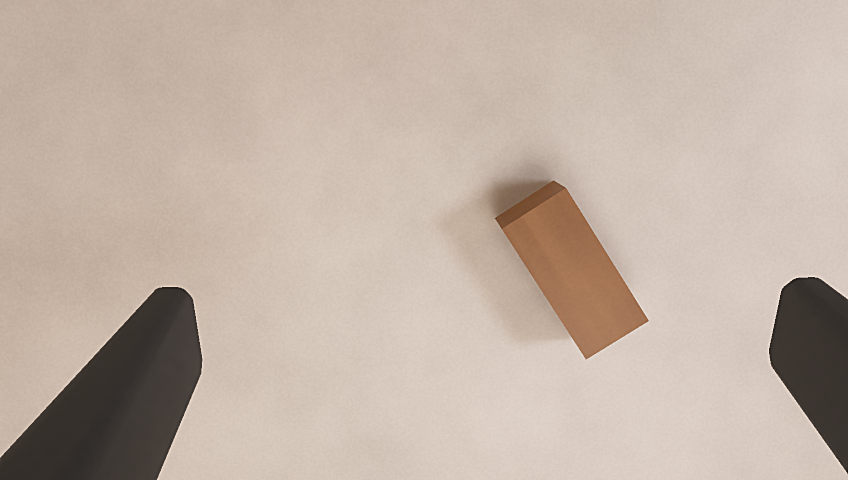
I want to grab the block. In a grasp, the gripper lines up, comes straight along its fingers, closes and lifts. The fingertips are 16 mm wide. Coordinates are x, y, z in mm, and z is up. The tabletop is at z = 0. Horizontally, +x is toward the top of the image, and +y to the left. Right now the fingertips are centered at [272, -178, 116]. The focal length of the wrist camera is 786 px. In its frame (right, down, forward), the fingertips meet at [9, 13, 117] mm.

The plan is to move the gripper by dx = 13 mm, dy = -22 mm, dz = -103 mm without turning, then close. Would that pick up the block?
No

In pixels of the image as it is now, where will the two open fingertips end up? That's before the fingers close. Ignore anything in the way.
[378, 174] and [690, 170]

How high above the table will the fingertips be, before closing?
12 mm

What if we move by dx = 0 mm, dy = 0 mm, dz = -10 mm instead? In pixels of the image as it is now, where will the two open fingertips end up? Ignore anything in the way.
[214, 311] and [747, 303]

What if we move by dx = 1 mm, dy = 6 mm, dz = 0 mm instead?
[160, 323] and [738, 314]

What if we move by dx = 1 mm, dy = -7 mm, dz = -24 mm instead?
[271, 287] and [751, 279]

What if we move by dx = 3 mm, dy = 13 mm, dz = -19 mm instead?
[153, 279] and [652, 271]
